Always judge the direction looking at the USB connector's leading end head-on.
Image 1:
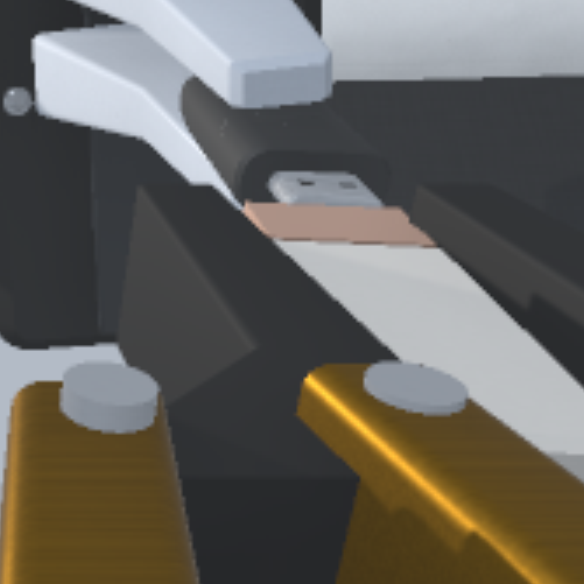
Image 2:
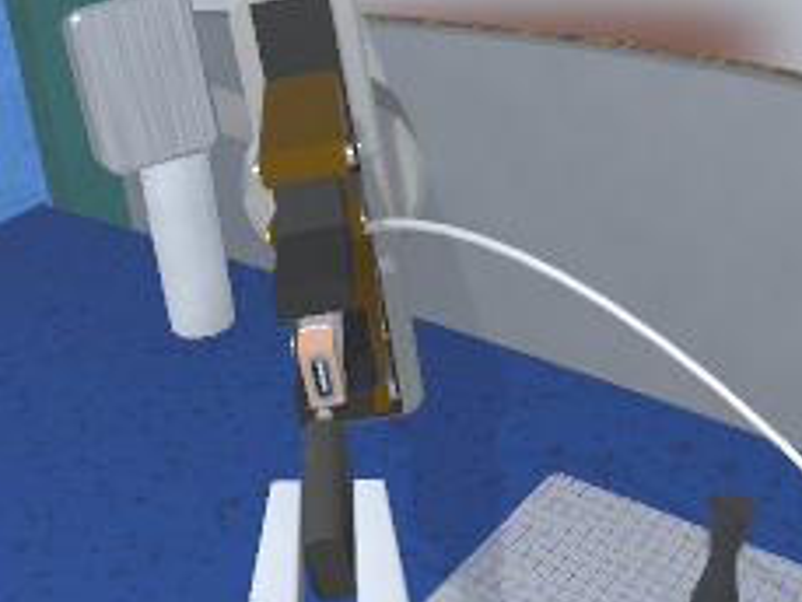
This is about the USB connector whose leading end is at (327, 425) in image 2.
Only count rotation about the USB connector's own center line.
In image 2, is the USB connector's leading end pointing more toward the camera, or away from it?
away
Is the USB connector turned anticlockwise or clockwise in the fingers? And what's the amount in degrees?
clockwise, 9 degrees
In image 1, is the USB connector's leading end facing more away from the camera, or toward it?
toward
